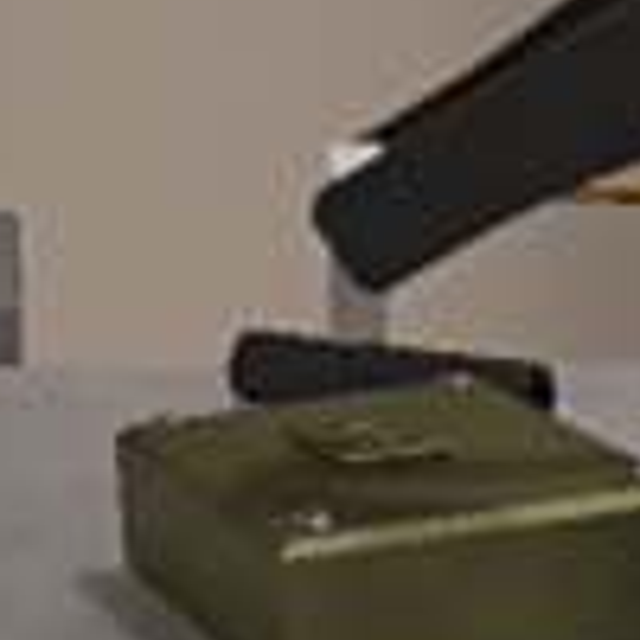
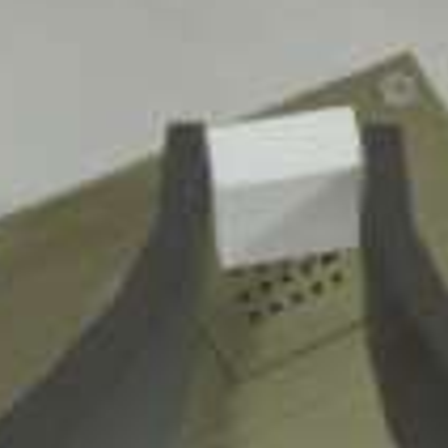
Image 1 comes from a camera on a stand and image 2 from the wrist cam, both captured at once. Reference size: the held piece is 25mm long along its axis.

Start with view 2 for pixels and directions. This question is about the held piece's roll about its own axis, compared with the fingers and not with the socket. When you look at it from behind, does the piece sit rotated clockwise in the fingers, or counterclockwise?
counterclockwise
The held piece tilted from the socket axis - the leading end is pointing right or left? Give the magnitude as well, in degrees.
6° right
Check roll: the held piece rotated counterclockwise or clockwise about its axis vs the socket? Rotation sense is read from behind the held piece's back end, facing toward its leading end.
Clockwise
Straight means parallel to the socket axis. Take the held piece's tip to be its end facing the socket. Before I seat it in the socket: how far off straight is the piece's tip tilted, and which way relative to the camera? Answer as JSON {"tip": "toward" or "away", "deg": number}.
{"tip": "away", "deg": 6}
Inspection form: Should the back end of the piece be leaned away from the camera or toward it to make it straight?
The back end should be leaned 6° away from the camera.
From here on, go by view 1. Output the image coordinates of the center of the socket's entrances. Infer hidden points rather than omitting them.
(365, 433)
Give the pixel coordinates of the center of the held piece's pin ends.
(358, 372)
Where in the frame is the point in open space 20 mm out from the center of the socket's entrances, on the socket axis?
(355, 261)
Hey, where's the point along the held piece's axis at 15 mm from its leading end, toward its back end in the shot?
(356, 246)
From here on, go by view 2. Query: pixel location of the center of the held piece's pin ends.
(283, 253)
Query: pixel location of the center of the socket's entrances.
(291, 286)
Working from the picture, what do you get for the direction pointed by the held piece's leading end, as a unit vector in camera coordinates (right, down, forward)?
[0.00, 0.54, 0.84]
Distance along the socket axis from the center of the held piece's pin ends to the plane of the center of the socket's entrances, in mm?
7.6 mm
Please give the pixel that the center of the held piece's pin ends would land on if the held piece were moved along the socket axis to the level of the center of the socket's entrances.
(275, 285)
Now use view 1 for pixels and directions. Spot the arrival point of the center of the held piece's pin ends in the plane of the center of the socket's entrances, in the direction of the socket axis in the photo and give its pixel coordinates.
(362, 436)
